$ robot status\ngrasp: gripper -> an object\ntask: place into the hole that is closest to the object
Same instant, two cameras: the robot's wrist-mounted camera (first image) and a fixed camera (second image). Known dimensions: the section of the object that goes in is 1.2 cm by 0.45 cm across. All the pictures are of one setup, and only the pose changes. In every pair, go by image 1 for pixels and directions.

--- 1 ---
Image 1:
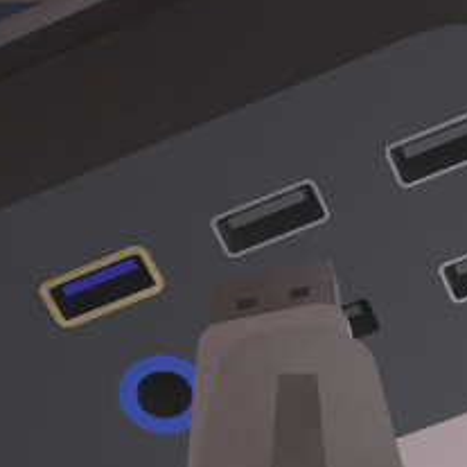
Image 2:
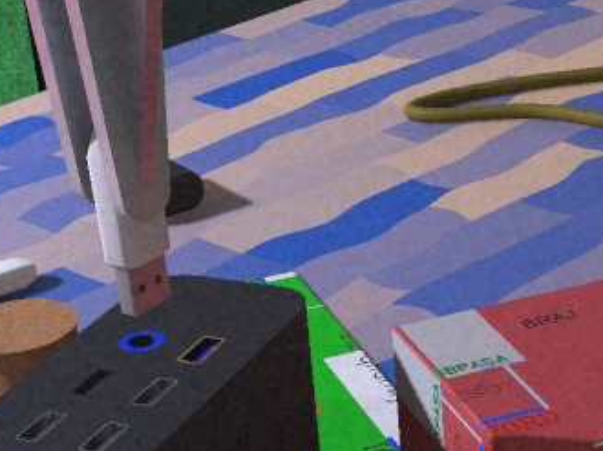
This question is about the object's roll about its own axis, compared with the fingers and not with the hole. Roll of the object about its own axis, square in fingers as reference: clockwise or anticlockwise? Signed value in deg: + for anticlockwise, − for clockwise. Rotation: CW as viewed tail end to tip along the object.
12

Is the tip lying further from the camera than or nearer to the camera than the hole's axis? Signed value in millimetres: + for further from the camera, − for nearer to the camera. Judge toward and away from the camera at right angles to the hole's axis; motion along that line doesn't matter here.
-4.0

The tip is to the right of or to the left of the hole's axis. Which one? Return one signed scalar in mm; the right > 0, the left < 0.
1.0
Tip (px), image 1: (277, 288)

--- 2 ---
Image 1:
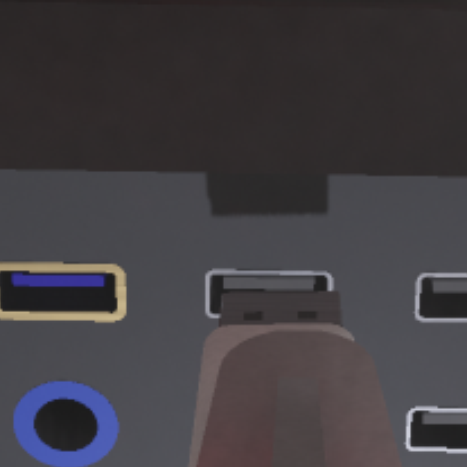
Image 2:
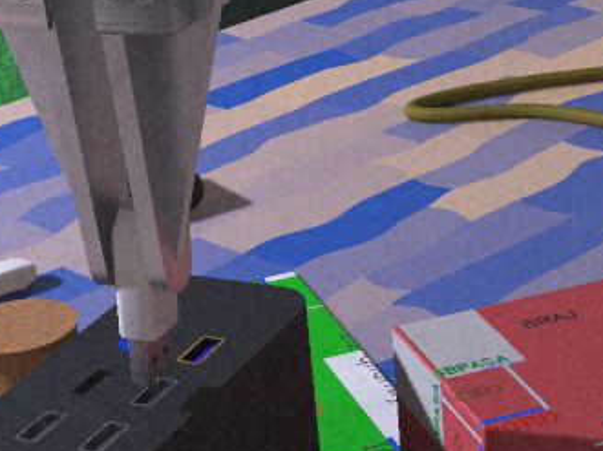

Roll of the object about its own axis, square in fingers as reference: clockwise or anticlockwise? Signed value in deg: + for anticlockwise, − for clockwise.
0

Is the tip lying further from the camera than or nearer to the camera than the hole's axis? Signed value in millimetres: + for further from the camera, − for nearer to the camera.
-1.2

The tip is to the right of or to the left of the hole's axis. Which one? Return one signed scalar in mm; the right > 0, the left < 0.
1.3
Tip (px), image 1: (281, 311)
